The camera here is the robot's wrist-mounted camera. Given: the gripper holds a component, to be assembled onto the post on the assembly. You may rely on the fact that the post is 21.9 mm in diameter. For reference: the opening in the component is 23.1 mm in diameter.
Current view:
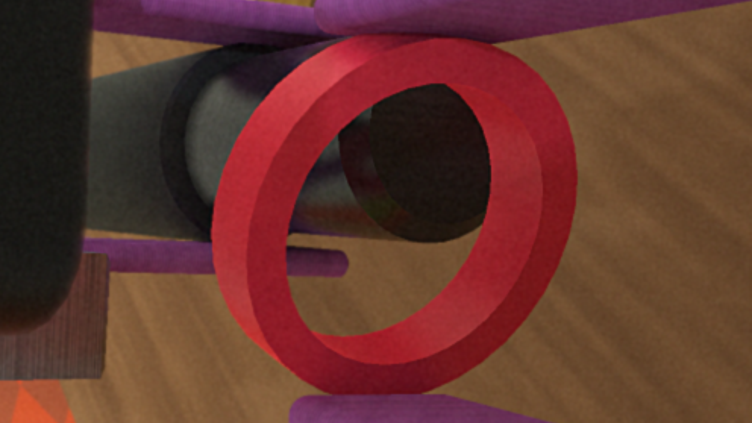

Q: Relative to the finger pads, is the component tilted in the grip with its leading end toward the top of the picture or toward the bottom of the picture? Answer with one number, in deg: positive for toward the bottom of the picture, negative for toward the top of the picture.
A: -15

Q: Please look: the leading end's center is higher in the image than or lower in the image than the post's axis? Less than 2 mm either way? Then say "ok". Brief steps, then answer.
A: Leading end at (372, 208), post at (448, 131)
Gap along the axis ≈ 10.7 mm
Pushed straight on, it lands at (300, 205)
Its miss has a component of 70.9 px toward the bottom of the picture
Scale that way ≈ 10.59 px/mm
Offset = 70.9 / 10.59 = 6.7 mm
Final answer: Lower

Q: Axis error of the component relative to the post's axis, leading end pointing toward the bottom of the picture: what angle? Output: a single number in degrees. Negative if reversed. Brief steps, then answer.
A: Leading end at (372, 208)
10 mm back along its center line: (451, 245)
If it were straight, that would be at (456, 211)
The difference has a component of 34.3 px toward the bottom of the picture
At about 13.34 px/mm, that's 34.3 / 13.34 = 2.6 mm
Its tail end leans asin(2.6 / 10) = 15° that way, so its leading end points toward the top of the picture
Final answer: -15

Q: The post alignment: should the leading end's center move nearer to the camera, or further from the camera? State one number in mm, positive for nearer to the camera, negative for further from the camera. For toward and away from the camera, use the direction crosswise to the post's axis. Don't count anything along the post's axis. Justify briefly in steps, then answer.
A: Leading end at (372, 208), post at (448, 131)
Gap along the axis ≈ 10.7 mm
Pushed straight on, it lands at (300, 205)
Its miss has a component of 148.1 px nearer to the camera
Scale that way ≈ 9.03 px/mm
Offset = 148.1 / 9.03 = 16.4 mm
Final answer: -16.4
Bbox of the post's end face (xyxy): [369, 38, 523, 223]
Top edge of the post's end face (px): (449, 38)
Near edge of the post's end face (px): (369, 132)
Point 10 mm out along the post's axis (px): (527, 126)
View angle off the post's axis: 40 degrees
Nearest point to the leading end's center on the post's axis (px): (533, 125)
